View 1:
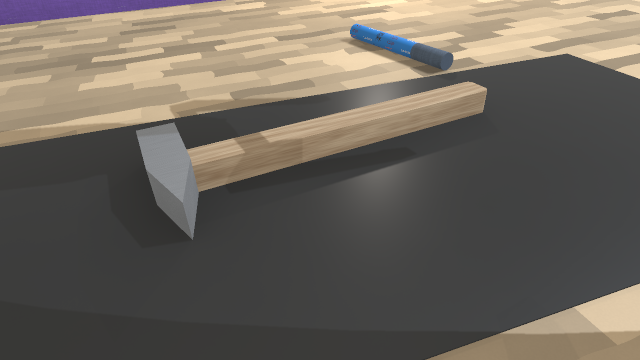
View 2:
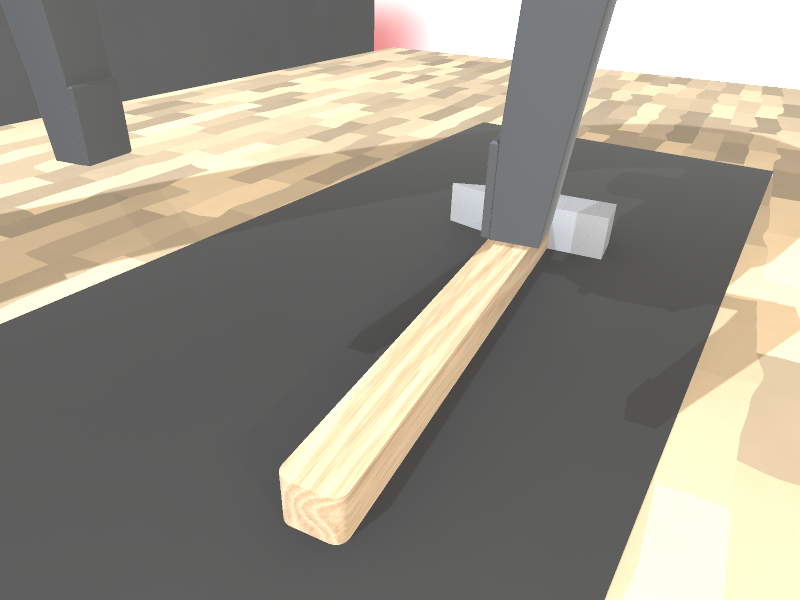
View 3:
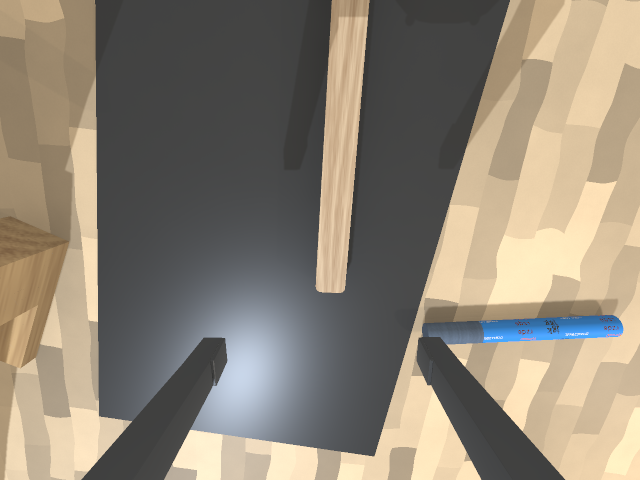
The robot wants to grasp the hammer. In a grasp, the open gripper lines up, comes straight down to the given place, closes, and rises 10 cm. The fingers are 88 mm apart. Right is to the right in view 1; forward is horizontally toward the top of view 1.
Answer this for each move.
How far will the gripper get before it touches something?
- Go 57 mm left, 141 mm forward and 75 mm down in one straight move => All the way
